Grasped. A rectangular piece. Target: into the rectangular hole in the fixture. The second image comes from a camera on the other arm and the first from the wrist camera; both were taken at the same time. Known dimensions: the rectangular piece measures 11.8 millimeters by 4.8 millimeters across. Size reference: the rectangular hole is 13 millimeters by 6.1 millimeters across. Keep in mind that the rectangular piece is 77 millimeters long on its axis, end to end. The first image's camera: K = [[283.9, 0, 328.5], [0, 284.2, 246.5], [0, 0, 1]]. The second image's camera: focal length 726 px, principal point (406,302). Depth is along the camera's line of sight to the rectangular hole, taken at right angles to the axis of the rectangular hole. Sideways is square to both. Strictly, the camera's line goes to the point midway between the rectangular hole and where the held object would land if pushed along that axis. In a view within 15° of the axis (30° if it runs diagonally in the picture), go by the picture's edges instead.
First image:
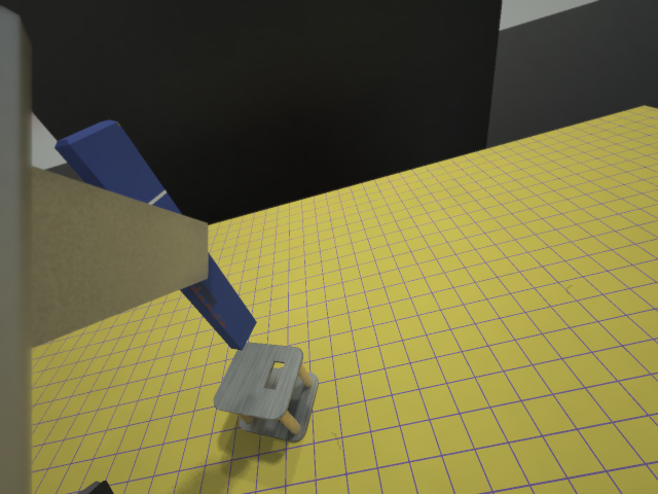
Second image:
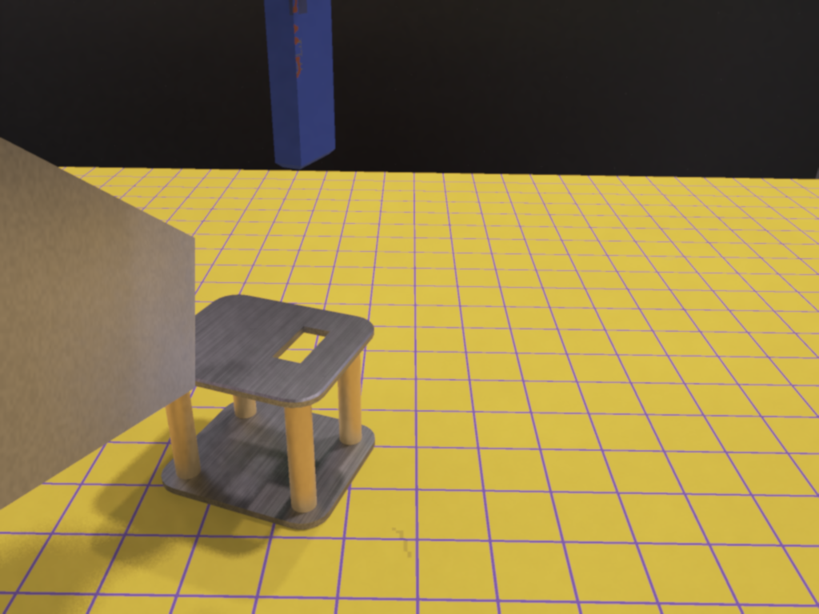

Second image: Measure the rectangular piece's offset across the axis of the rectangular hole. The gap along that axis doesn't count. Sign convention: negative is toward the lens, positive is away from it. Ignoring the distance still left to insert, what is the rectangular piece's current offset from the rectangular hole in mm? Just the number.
-4.4
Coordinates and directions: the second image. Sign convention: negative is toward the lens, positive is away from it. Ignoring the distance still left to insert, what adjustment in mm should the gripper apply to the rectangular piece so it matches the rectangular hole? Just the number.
4.4
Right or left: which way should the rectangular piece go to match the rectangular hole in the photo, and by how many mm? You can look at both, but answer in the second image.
Left, 2.6 mm
